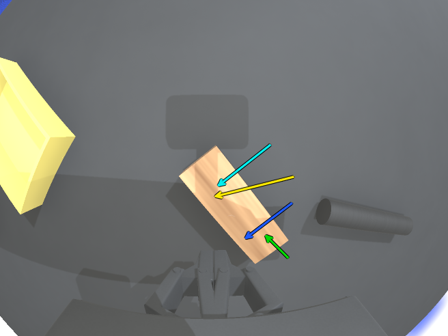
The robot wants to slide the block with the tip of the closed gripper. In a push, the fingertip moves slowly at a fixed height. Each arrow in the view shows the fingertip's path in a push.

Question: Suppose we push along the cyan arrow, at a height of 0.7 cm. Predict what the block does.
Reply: It slides, and turns counterclockwise by about 40° (seen from above).
